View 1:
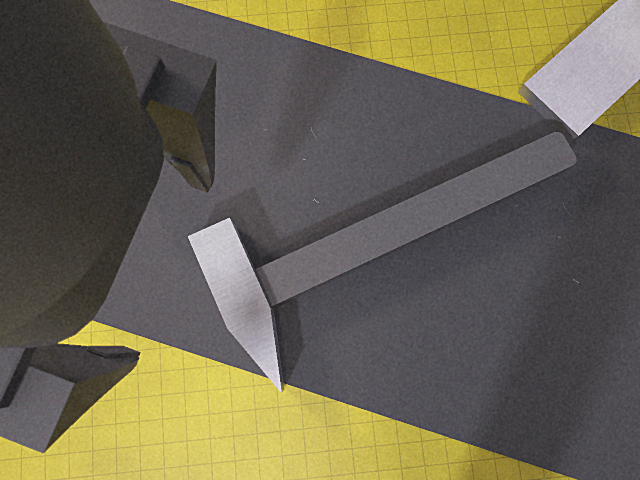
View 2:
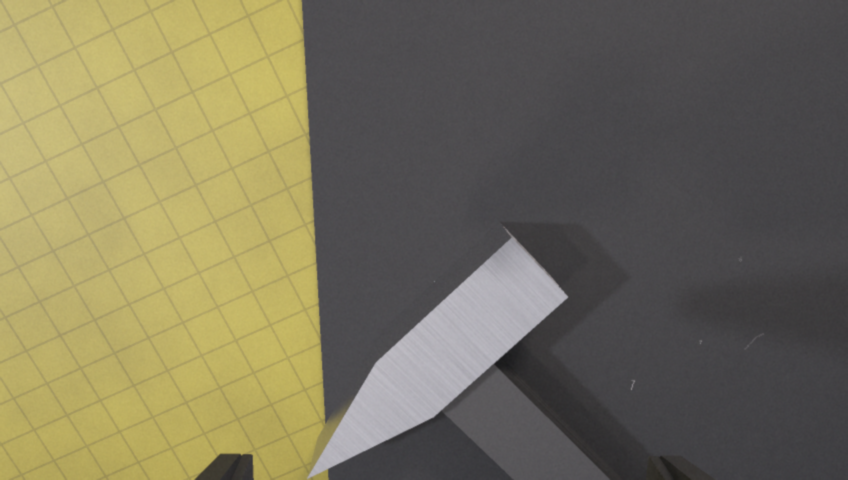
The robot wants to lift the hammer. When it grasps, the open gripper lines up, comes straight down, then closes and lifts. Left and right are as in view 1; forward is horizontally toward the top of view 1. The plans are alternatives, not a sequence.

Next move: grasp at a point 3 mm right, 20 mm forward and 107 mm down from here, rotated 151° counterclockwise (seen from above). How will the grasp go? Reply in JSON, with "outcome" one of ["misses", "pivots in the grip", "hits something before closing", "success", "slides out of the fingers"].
{"outcome": "pivots in the grip"}

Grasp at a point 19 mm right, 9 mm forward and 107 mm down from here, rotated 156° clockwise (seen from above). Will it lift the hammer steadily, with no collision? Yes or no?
No
